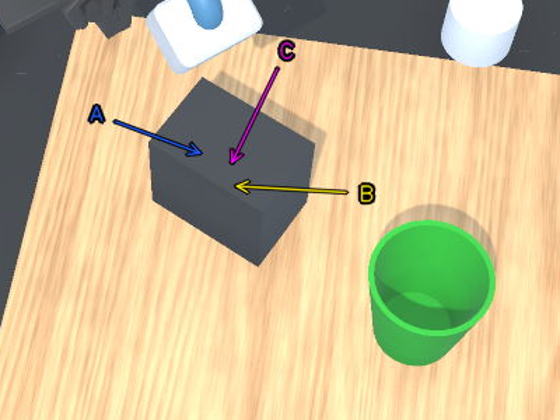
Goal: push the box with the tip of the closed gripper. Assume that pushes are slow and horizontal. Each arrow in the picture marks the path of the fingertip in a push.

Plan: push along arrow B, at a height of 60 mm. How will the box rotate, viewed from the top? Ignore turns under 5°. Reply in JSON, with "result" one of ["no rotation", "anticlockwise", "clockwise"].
{"result": "clockwise"}

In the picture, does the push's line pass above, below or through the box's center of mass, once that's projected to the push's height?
Below it

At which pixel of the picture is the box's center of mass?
(230, 173)
